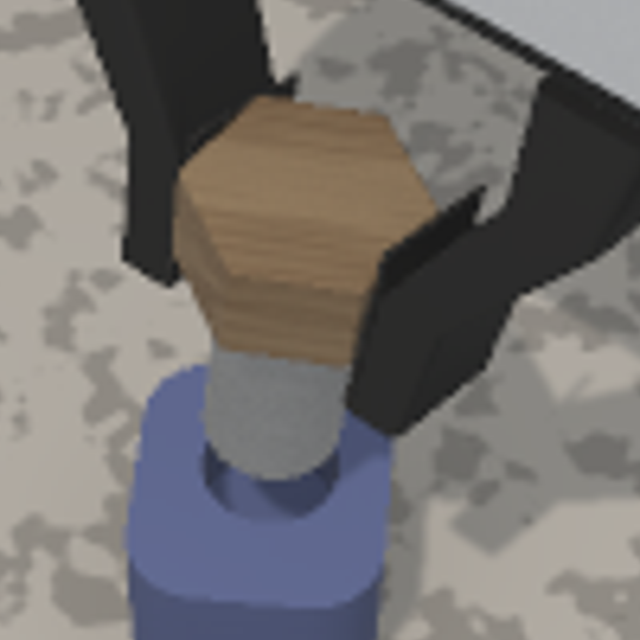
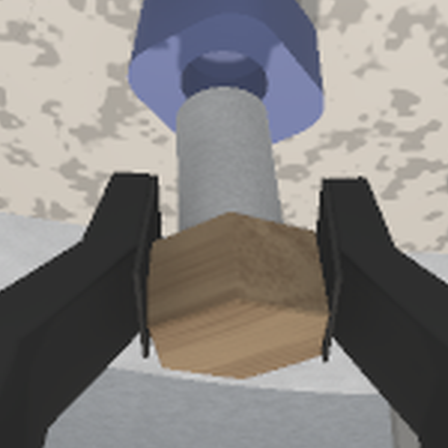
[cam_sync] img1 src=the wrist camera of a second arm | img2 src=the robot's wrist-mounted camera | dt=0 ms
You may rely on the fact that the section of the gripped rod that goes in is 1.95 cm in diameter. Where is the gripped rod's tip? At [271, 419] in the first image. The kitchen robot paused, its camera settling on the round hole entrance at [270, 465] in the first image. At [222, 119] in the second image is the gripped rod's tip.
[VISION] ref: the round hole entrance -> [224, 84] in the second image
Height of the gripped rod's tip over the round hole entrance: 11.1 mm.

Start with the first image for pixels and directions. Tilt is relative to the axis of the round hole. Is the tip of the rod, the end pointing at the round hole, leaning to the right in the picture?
No
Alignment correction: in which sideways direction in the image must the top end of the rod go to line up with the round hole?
Left
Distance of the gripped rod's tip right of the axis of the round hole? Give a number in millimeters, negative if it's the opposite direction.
0.0
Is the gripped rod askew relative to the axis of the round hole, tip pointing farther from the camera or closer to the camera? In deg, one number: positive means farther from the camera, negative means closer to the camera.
3
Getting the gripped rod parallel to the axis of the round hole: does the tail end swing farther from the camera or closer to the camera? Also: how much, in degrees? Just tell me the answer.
3° farther
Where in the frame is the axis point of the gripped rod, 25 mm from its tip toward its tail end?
[288, 318]
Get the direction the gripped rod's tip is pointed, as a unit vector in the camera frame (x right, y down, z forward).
[-0.08, 0.55, 0.83]
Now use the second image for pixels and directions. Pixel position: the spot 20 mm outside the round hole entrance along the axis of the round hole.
[221, 151]
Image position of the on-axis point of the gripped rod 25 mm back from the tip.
[229, 214]
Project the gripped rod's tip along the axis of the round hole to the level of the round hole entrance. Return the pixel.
[223, 84]
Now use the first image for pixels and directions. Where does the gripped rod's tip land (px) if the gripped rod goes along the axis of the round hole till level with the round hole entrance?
[270, 464]
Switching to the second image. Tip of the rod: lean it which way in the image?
Right
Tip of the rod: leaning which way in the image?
Left
